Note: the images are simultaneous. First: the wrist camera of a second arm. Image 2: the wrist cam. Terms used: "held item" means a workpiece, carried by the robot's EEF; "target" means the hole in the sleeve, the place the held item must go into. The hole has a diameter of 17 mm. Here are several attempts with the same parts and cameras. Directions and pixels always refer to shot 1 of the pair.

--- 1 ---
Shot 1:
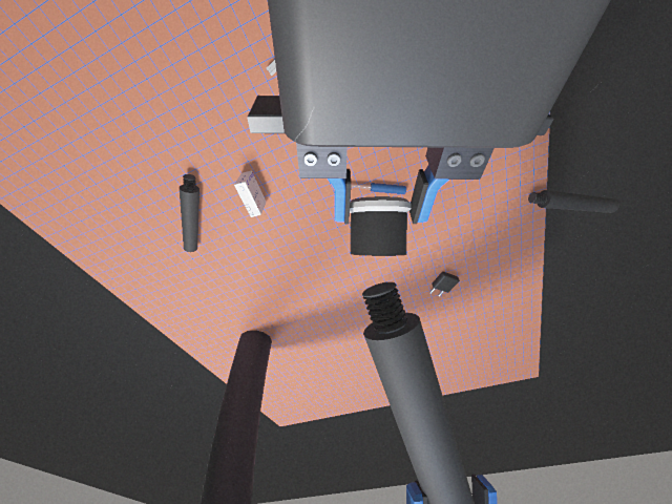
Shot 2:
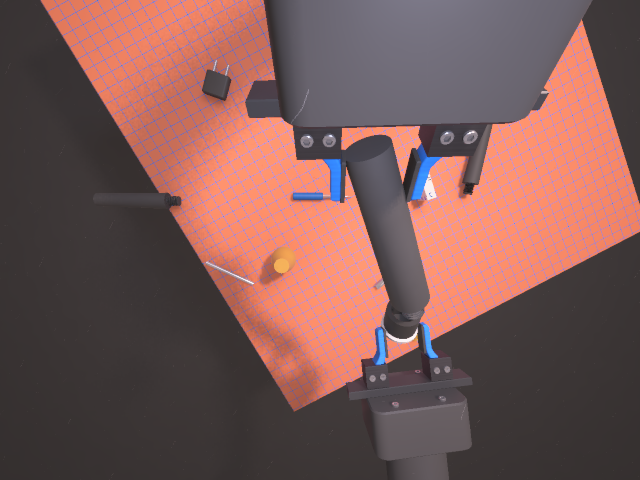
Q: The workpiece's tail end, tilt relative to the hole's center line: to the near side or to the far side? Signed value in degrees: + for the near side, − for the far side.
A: -6.2
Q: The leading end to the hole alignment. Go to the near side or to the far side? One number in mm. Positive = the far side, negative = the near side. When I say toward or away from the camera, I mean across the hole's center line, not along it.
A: +9
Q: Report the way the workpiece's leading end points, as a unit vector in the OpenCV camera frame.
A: [-0.33, -0.94, -0.10]

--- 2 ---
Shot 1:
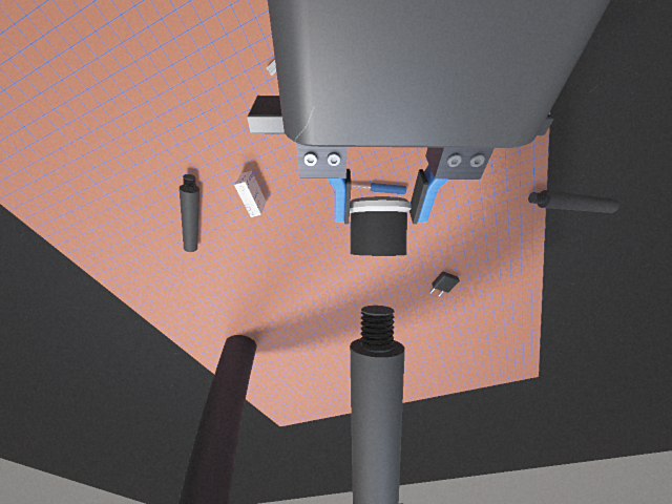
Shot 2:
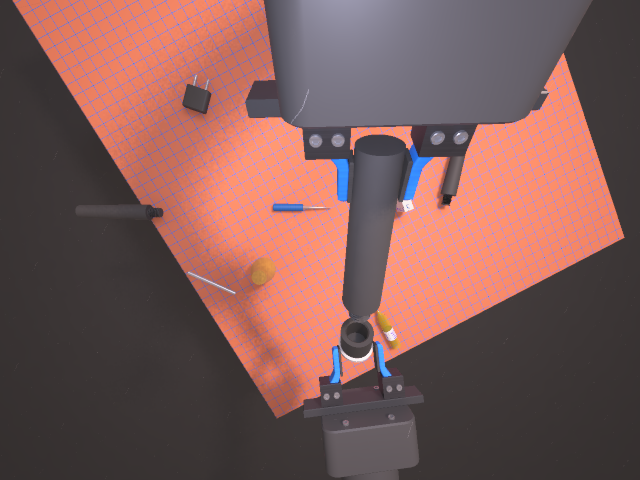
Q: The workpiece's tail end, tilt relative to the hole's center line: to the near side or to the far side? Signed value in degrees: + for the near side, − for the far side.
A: 0.0
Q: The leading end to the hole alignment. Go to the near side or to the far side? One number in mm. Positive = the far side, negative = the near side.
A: 0
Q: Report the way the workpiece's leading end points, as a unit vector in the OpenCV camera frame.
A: [0.00, -1.00, -0.05]

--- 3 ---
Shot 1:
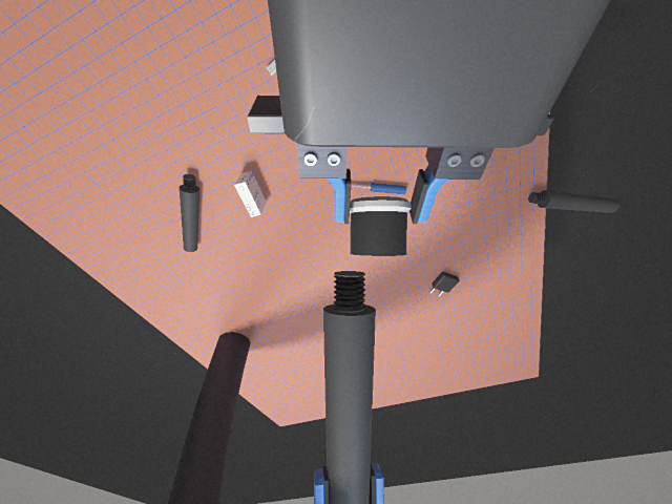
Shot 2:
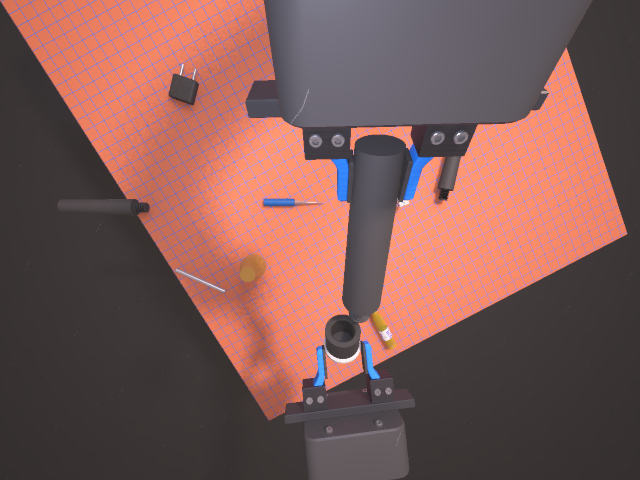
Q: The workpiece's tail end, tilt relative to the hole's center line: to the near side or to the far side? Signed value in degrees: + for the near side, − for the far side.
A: 0.0
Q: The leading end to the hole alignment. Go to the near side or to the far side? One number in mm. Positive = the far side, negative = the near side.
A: -5
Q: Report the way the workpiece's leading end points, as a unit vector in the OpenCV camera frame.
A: [0.00, -1.00, -0.05]

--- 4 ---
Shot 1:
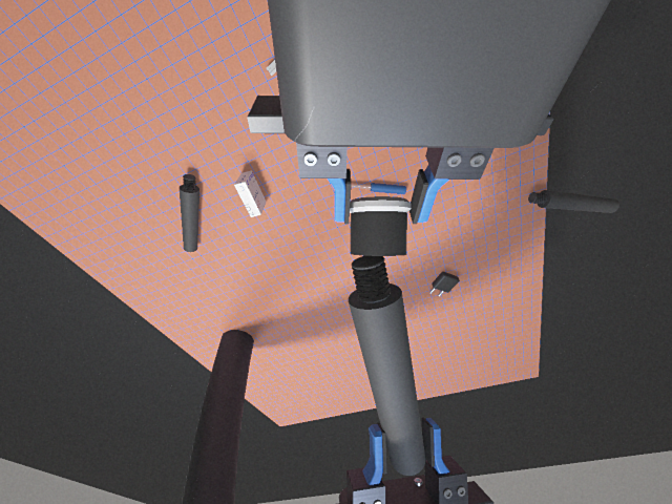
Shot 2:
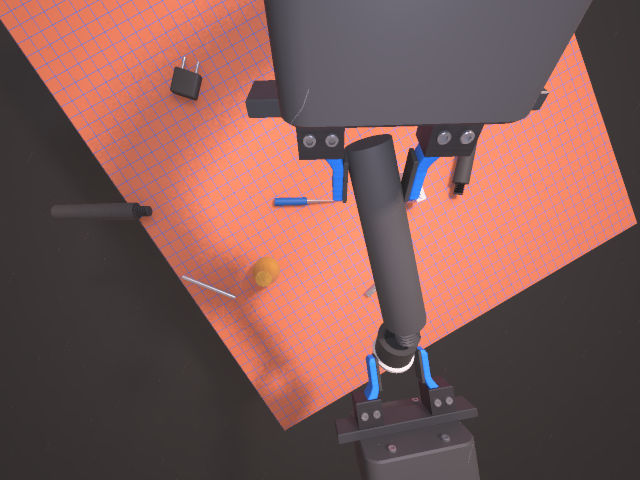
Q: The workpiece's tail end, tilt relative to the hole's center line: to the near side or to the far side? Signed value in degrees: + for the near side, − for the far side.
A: -16.7
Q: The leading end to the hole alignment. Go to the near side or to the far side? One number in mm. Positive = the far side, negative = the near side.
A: +4
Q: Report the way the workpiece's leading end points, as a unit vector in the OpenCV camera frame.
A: [-0.22, -0.93, -0.30]
